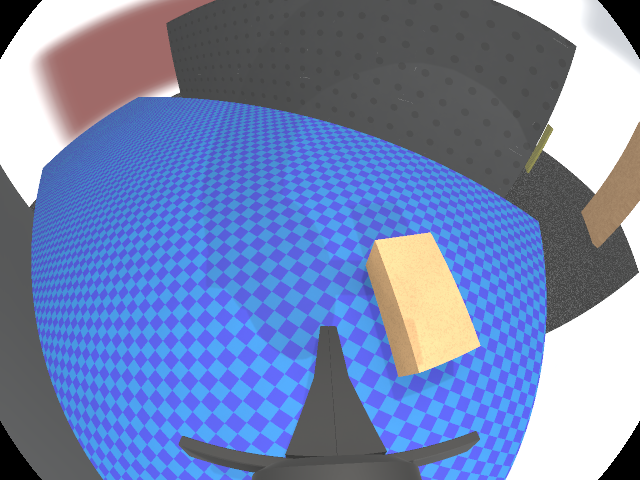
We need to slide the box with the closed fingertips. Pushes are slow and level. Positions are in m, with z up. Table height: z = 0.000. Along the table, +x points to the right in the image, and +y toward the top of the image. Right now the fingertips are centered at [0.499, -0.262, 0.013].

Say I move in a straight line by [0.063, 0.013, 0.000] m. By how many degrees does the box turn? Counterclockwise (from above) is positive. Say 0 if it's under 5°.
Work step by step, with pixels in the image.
The push goes from [328, 327] to [405, 309].
In the image, it goes mostly right.
The center of mass is at [418, 302]. Projected to the push's height, it's at [415, 305].
The push's line passes through the center of mass.
Pushing right, through the center of mass, slides it with almost no turn.
Answer: 0
